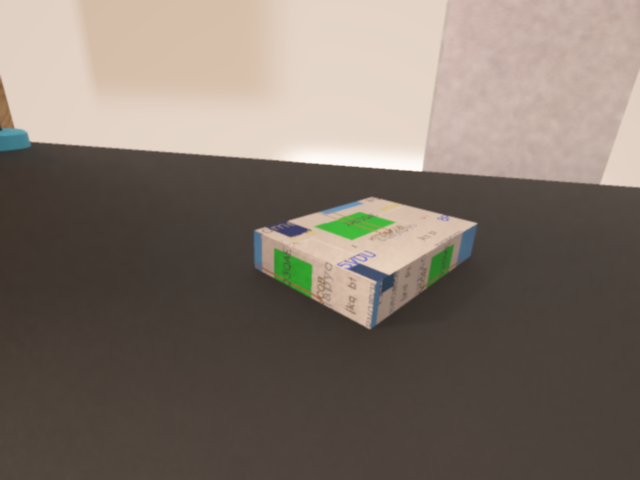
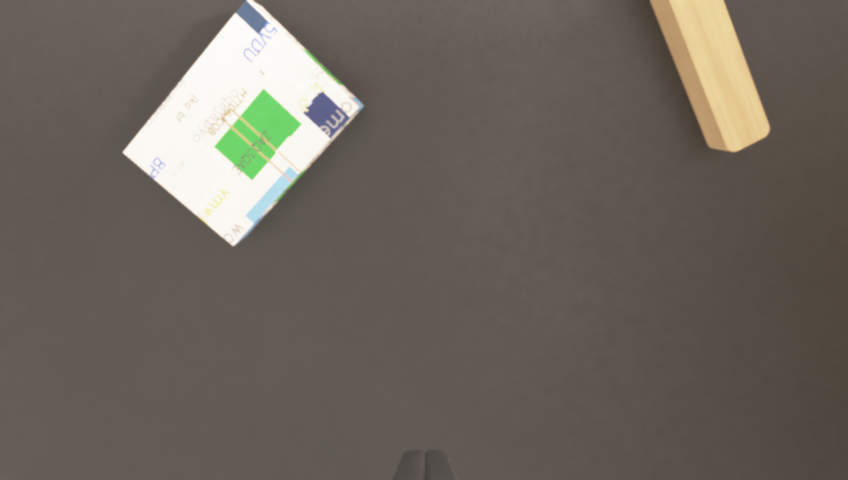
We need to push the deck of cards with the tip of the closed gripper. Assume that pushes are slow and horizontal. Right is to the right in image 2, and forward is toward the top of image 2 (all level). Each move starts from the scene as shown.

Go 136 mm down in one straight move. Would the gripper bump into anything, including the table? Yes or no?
No

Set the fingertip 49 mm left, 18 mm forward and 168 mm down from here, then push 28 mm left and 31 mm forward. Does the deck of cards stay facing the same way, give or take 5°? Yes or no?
Yes

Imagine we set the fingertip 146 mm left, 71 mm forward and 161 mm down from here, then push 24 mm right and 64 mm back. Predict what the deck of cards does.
It slides, and turns counterclockwise by about 35° (seen from above).

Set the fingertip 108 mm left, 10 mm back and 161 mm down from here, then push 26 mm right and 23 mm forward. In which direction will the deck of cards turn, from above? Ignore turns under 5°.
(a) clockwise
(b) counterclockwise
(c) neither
b

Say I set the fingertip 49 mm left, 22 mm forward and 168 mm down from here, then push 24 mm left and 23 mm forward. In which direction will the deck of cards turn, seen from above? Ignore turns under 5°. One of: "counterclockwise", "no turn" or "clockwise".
no turn

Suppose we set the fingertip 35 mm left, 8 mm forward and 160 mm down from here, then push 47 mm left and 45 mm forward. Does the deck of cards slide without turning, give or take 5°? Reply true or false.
true
